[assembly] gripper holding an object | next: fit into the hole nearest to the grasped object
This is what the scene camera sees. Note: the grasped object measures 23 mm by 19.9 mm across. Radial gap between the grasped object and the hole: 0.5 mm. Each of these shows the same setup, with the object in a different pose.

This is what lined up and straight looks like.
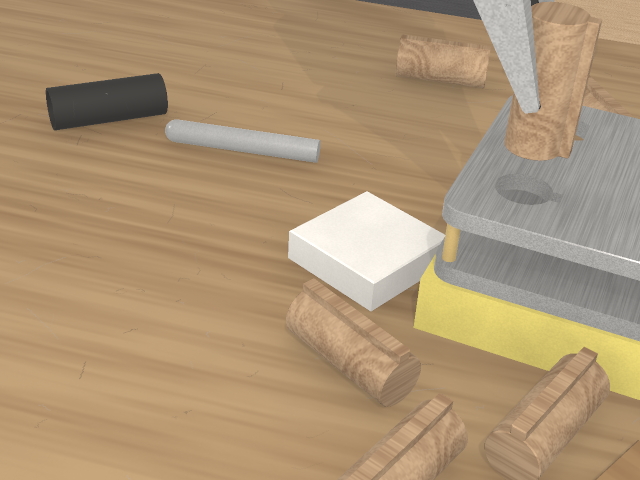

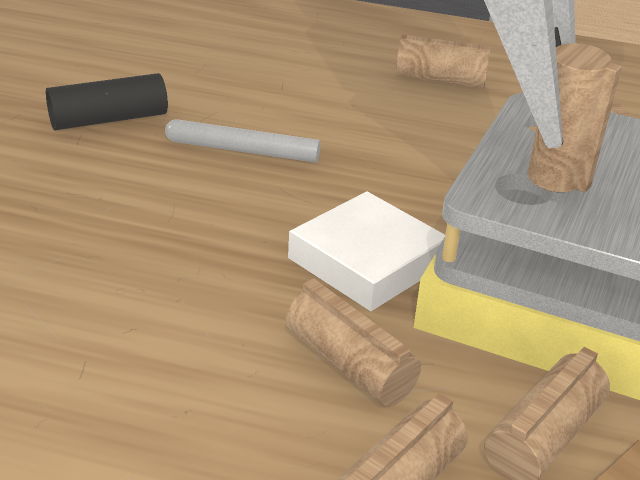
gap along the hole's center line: 0.7 mm

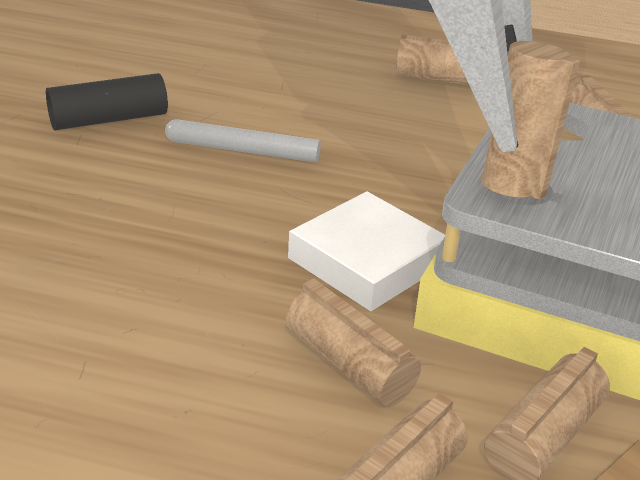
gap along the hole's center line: 5.1 mm

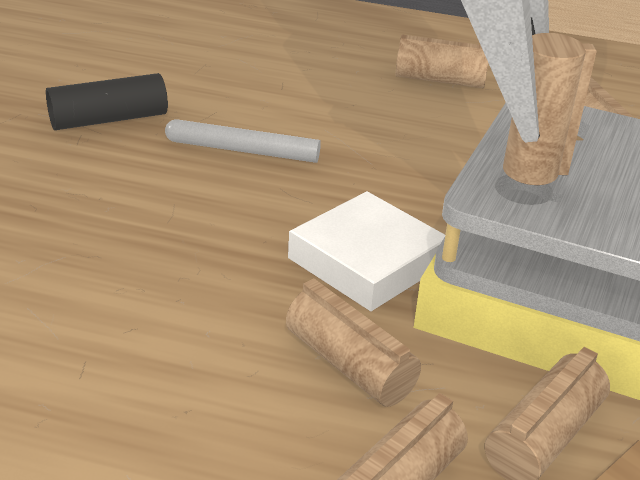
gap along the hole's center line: 4.8 mm

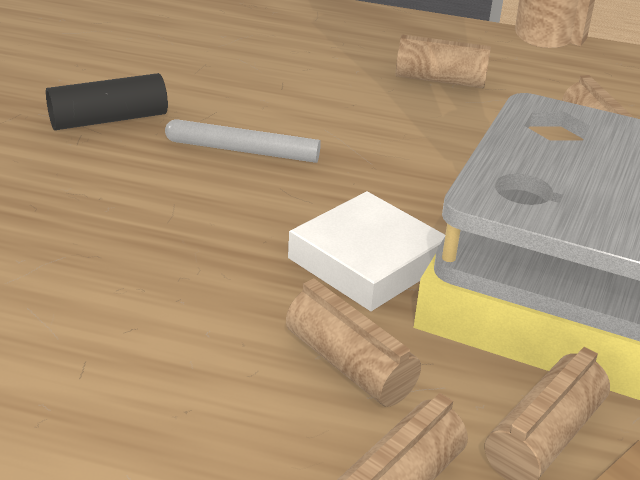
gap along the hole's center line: 59.2 mm

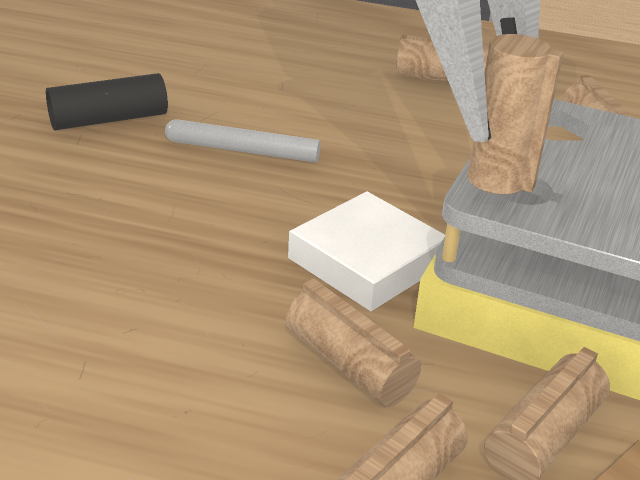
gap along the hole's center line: 9.5 mm

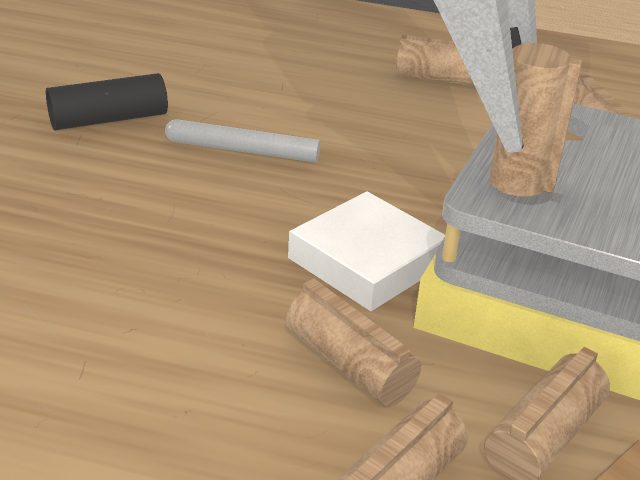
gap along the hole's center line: 3.2 mm

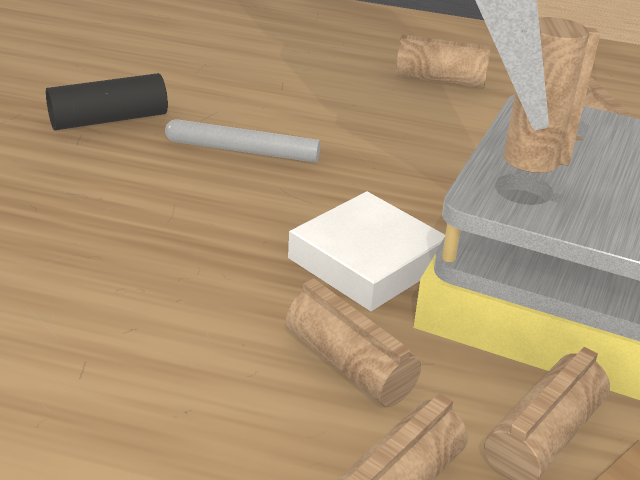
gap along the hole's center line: 10.7 mm
